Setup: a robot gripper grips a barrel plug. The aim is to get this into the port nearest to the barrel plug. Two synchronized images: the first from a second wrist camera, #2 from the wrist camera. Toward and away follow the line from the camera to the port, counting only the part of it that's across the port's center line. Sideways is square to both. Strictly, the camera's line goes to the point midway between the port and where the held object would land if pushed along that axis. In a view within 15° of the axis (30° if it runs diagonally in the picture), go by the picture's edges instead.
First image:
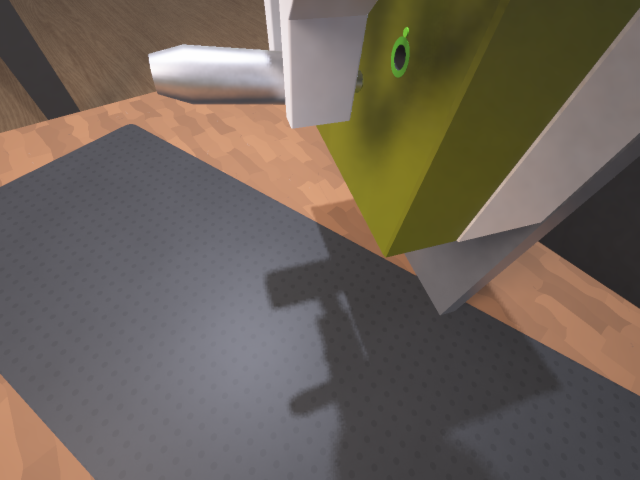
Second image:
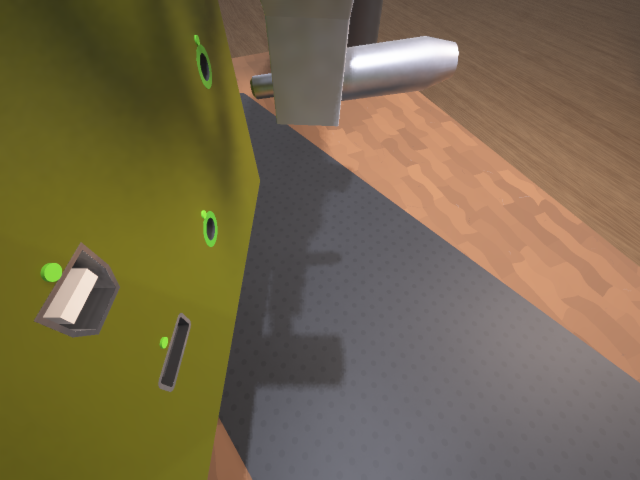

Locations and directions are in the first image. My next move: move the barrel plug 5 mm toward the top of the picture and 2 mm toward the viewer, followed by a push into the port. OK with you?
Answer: Not yet. Swing the barrel plug's rear end 5° toward the bottom of the picture and 4° away from the viewer, pivoting on its tip. Then make that move, and slide it straight in.
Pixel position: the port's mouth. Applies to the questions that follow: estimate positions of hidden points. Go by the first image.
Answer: (399, 57)
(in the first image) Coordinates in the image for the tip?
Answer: (360, 81)
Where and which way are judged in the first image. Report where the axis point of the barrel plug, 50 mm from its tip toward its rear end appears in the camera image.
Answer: (161, 75)
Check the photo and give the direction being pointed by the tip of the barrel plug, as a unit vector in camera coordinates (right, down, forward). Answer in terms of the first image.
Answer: [0.93, -0.16, 0.33]
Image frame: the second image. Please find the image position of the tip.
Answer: (252, 88)
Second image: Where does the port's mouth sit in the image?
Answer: (204, 67)
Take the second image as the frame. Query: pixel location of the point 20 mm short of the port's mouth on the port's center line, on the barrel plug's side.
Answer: (284, 66)
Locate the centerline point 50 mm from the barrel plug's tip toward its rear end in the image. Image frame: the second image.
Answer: (445, 61)
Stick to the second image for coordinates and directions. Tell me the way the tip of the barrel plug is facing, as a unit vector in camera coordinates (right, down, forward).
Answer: [-0.99, 0.09, 0.08]
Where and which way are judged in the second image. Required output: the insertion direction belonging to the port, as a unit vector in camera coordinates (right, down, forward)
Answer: [-1.00, 0.00, 0.01]
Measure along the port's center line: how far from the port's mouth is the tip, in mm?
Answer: 11 mm
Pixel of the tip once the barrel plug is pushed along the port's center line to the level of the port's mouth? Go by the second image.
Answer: (211, 88)
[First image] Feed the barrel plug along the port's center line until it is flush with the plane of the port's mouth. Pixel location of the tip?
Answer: (394, 78)
